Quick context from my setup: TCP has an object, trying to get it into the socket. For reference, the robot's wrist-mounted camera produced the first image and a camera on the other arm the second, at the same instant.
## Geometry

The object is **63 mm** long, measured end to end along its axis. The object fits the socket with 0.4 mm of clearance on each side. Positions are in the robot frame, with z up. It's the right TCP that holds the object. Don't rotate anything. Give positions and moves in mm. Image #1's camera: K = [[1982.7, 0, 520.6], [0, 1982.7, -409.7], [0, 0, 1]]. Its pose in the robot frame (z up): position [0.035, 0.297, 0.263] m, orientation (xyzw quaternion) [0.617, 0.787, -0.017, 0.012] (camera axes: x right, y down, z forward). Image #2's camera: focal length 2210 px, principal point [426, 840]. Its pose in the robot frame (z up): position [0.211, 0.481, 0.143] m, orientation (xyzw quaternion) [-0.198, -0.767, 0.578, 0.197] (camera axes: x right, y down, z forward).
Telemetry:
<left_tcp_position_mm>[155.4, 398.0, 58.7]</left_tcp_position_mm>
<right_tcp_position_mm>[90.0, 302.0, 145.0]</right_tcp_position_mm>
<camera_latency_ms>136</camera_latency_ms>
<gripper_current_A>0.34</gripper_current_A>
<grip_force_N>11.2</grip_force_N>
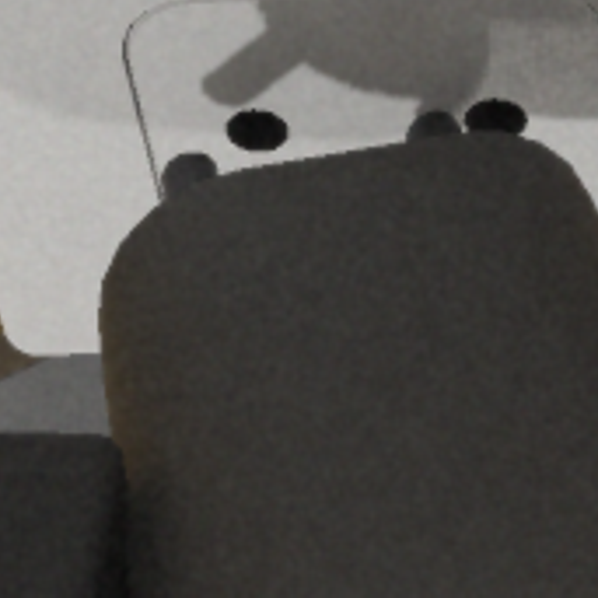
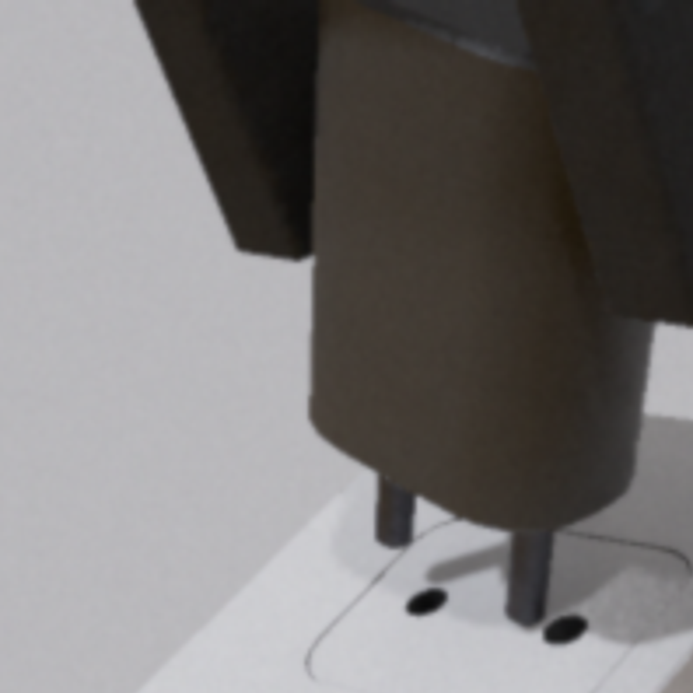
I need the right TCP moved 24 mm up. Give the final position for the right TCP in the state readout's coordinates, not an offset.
[90.0, 302.0, 169.0]
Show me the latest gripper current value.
0.34 A
